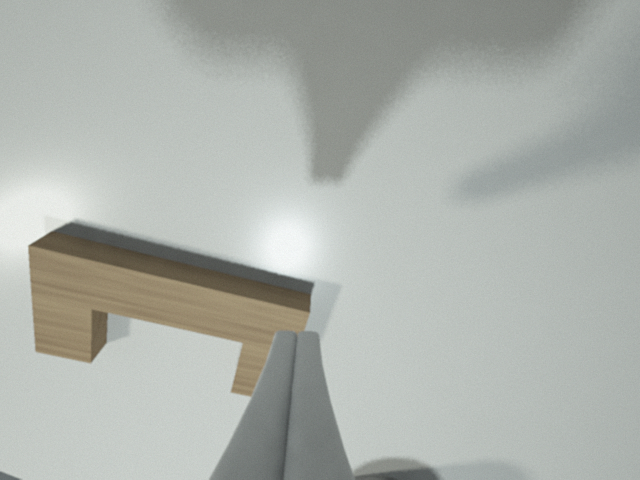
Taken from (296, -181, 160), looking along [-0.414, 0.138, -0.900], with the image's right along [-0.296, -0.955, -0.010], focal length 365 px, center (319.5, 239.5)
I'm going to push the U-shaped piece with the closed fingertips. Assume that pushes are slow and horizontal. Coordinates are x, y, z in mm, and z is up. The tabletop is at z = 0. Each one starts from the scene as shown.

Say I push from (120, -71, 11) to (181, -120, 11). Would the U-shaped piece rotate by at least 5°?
Yes.

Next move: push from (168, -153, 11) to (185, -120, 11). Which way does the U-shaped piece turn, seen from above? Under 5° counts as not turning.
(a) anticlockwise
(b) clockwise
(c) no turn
c

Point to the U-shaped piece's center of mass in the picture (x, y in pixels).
(175, 313)

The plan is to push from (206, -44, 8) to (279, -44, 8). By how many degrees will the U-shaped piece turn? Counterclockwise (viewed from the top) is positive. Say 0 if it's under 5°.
-35

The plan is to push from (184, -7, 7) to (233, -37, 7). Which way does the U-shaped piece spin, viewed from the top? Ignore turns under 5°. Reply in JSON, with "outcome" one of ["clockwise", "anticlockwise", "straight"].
{"outcome": "clockwise"}
